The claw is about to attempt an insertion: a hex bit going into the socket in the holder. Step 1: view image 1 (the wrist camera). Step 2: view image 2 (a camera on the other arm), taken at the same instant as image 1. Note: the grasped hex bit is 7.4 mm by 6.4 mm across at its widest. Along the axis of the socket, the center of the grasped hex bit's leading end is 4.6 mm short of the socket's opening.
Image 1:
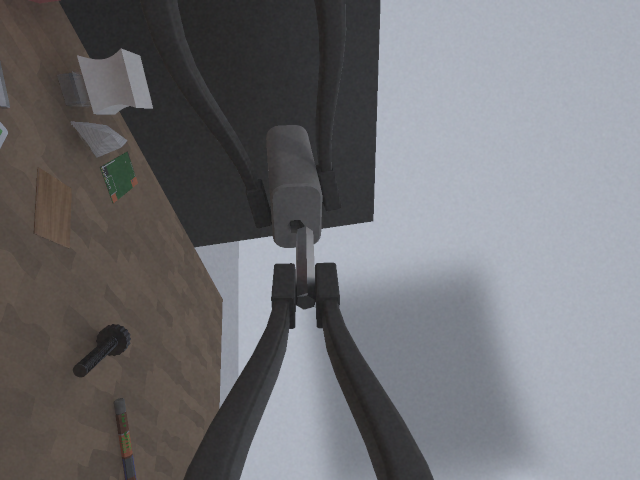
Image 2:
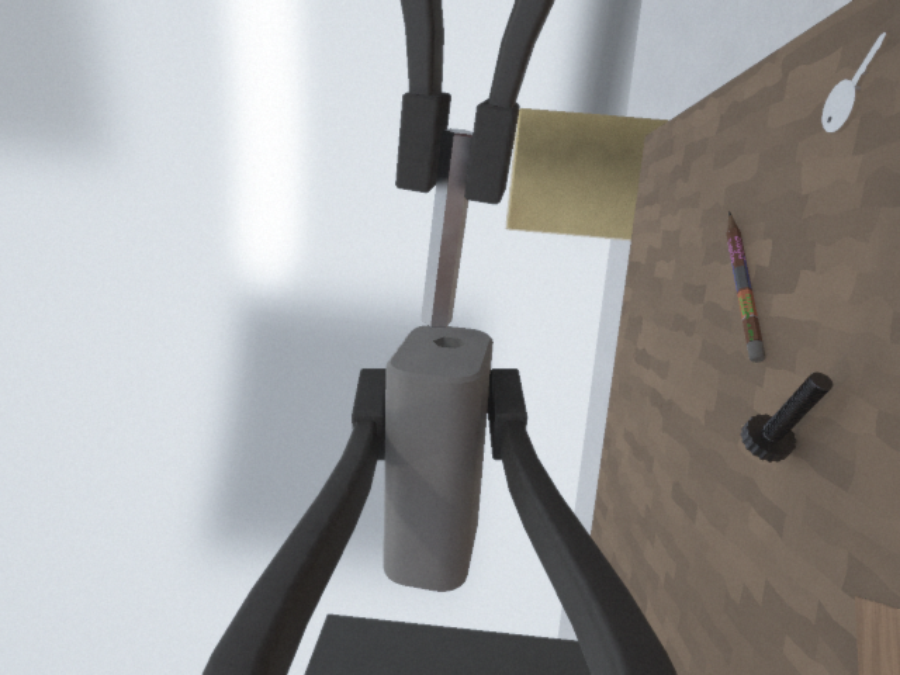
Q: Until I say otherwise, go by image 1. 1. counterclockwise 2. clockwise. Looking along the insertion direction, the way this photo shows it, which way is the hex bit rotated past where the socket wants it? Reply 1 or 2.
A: 1
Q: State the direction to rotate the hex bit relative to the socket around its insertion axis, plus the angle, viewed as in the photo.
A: clockwise, 21°
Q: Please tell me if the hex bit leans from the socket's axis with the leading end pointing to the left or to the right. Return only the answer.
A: Right
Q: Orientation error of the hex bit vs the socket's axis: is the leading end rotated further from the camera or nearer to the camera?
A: Further
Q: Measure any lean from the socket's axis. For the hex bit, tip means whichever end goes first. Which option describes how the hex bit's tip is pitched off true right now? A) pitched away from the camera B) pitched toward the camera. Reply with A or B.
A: A
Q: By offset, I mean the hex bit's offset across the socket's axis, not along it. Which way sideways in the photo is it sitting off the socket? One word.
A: right
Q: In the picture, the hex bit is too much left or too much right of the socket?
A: Too much right
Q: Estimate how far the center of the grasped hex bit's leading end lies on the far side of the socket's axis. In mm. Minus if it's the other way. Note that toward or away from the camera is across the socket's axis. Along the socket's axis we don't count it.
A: +1
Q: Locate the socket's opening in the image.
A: x=295, y=226
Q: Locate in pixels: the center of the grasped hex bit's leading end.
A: x=304, y=233
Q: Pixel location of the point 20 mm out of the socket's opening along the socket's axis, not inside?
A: x=300, y=258
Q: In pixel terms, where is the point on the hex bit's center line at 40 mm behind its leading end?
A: x=305, y=297
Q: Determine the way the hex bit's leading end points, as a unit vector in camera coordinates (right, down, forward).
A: [-0.02, -0.56, 0.83]
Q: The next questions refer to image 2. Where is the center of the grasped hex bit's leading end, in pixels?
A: x=436, y=322
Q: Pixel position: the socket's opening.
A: x=449, y=342
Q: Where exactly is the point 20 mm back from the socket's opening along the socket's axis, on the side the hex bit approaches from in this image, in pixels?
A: x=453, y=258
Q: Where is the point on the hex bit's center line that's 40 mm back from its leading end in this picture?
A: x=458, y=143
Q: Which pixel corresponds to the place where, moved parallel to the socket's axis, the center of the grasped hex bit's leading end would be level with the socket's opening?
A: x=435, y=340
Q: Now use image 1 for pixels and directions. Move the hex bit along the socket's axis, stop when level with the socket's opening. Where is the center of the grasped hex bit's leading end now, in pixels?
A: x=303, y=226
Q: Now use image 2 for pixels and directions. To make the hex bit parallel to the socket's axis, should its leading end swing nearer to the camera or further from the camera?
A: Nearer
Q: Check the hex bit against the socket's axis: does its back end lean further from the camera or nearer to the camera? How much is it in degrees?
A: Nearer, 7°
